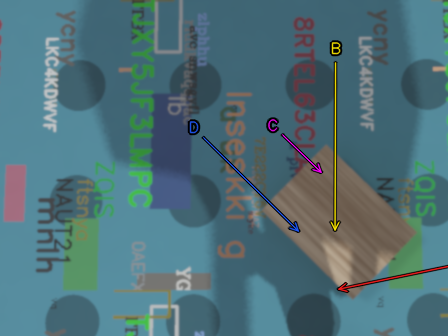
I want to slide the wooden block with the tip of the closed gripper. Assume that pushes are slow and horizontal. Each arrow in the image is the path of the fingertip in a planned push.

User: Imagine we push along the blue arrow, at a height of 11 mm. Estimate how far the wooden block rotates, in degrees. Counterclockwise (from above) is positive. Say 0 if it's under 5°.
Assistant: 31
